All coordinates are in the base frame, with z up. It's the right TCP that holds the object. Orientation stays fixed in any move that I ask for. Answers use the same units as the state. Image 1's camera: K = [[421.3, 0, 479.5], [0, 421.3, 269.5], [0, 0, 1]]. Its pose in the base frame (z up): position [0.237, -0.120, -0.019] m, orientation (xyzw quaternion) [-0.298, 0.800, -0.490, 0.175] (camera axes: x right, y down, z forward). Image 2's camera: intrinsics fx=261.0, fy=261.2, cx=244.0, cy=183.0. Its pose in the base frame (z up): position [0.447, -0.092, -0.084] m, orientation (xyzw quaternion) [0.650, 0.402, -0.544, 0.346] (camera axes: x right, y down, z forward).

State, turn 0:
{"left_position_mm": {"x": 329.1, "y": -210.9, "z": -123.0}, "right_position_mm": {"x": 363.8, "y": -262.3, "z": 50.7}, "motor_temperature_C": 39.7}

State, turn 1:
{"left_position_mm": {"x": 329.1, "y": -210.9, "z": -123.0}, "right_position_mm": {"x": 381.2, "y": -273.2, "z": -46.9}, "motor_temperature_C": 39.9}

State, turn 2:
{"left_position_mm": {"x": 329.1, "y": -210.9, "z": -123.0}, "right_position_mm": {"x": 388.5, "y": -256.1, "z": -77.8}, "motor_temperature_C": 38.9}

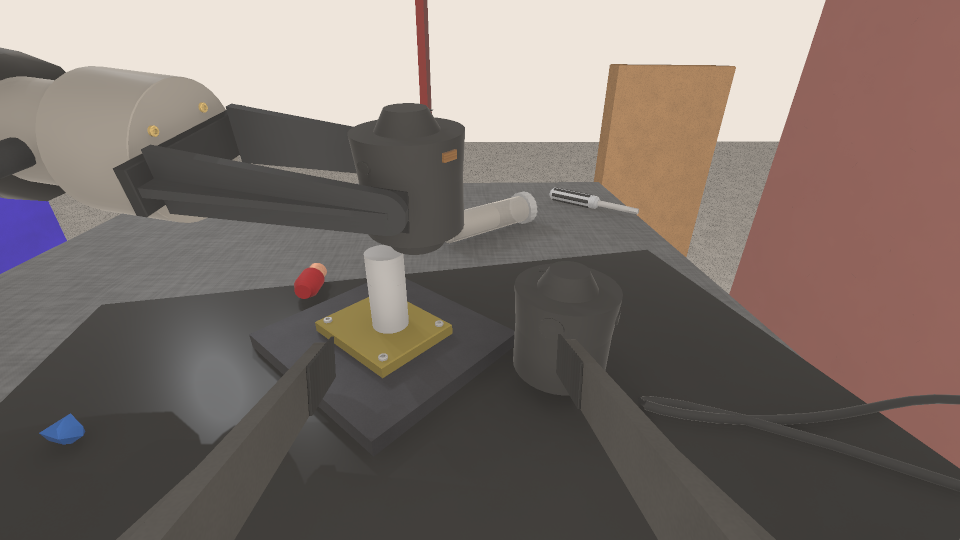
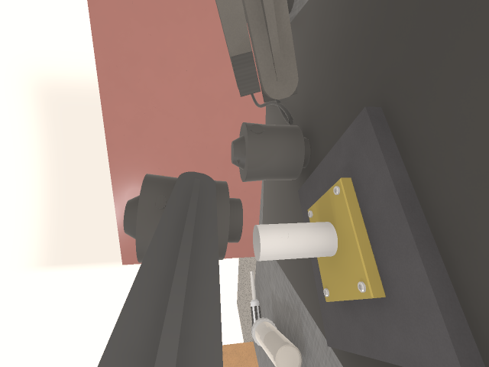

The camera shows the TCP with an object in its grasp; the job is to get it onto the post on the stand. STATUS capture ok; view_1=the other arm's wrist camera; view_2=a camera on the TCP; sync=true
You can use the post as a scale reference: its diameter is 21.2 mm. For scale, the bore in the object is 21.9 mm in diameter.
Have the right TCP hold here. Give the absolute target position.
{"x": 388.5, "y": -256.1, "z": -77.8}
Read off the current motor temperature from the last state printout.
38.9 C
